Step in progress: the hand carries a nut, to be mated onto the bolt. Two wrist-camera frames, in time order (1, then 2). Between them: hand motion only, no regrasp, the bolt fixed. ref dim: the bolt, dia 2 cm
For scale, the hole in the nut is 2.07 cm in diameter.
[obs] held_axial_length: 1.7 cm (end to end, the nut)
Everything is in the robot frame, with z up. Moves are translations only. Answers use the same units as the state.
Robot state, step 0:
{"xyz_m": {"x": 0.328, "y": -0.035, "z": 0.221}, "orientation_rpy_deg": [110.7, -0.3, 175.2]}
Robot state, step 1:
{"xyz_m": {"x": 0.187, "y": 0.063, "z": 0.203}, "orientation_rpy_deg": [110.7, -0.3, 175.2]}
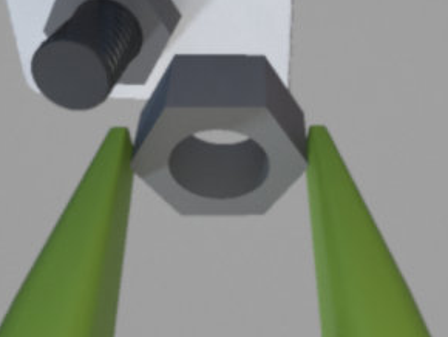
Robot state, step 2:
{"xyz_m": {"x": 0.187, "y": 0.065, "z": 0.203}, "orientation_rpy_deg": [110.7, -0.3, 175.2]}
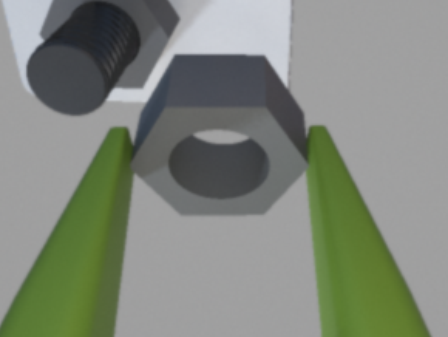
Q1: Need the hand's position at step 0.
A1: {"x": 0.328, "y": -0.035, "z": 0.221}

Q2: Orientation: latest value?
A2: [110.7, -0.3, 175.2]
